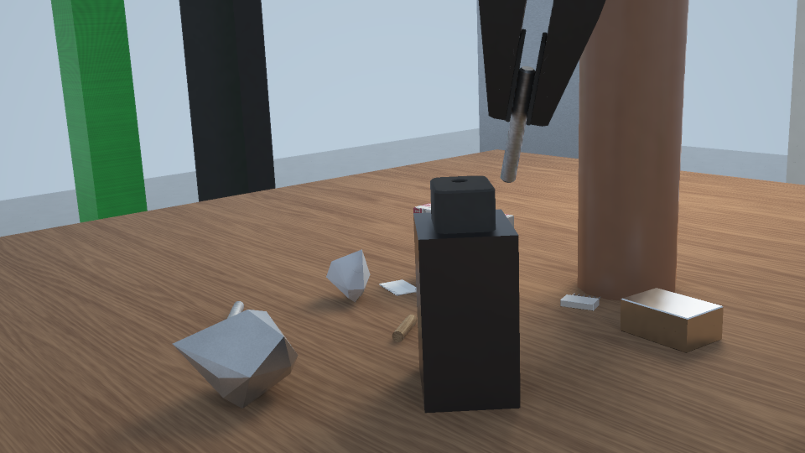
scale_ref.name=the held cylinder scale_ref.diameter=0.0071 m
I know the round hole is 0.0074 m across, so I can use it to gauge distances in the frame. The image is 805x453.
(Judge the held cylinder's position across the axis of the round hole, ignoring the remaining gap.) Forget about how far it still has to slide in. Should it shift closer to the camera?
No
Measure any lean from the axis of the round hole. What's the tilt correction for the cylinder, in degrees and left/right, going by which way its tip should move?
9° right
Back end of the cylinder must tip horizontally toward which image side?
Left
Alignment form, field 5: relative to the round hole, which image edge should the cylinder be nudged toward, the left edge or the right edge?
Left edge
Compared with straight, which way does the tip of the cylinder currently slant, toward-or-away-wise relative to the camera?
Away from the camera
